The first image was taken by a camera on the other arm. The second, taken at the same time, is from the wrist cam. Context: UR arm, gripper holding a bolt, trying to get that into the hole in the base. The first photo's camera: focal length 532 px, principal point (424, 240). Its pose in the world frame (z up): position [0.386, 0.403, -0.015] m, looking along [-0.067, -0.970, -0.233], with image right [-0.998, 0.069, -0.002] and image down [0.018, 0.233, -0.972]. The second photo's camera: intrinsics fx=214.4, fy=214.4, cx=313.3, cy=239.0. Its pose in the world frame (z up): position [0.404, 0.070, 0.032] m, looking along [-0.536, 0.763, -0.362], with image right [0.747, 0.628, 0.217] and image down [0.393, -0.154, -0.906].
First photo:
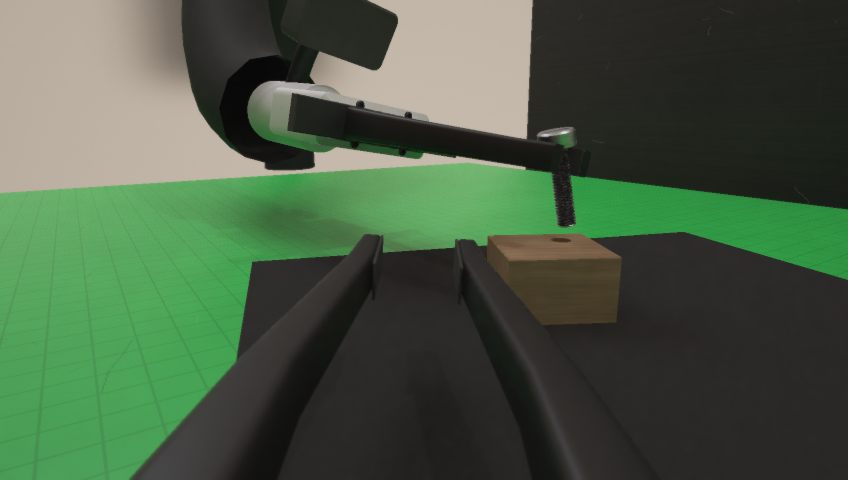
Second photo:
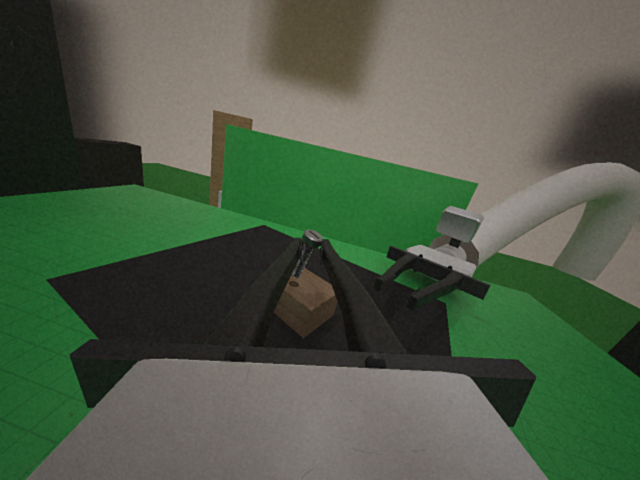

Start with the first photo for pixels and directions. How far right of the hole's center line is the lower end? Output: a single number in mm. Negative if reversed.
2
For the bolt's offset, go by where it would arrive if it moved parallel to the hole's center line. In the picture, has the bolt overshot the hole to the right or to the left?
It has overshot to the right.
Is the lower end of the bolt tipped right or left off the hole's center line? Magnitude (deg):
Right, 10 deg
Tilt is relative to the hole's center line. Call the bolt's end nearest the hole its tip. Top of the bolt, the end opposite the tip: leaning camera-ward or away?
Camera-ward
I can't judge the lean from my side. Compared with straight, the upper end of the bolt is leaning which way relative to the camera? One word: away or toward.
toward
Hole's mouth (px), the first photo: (560, 240)
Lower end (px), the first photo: (566, 224)
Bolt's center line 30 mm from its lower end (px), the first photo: (558, 154)
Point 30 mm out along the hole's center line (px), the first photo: (565, 169)
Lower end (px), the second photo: (295, 275)
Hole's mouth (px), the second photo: (293, 283)
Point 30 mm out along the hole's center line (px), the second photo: (300, 251)
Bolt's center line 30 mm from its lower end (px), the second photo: (309, 245)
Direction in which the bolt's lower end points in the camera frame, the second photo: [-0.38, 0.82, 0.42]
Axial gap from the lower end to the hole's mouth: 7 mm
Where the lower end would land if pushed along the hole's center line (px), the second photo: (293, 282)
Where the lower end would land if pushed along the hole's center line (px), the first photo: (565, 241)
